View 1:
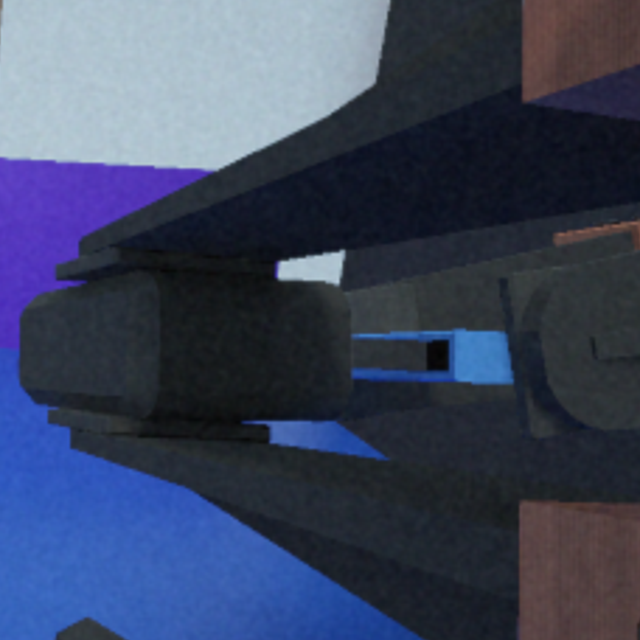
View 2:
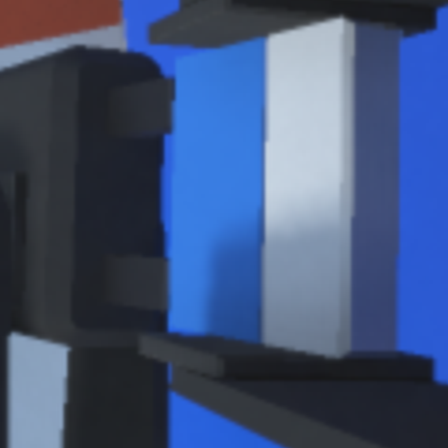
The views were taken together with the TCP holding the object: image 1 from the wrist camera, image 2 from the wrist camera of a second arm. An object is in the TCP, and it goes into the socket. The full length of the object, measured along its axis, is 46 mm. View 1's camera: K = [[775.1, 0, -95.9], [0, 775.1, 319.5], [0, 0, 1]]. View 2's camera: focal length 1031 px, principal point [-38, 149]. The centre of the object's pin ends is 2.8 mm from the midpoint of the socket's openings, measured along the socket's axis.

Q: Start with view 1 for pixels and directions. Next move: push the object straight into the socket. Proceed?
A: Yes. It's lined up and straight, so push it straight in.
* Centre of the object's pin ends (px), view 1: [349, 356]
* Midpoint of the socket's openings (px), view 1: [365, 356]
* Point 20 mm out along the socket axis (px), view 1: [249, 352]
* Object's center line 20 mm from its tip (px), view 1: [232, 352]
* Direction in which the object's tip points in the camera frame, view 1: [0.98, 0.04, 0.21]
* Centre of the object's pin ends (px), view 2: [181, 193]
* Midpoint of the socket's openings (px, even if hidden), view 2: [195, 192]
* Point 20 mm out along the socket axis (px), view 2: [110, 195]
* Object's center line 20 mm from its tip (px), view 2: [100, 196]
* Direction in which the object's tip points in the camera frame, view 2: [0.37, -0.06, -0.93]
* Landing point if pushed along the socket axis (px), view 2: [195, 193]
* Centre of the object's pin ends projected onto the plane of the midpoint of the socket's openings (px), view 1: [365, 357]

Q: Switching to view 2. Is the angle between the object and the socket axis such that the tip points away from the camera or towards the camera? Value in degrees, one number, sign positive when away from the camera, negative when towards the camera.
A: 0
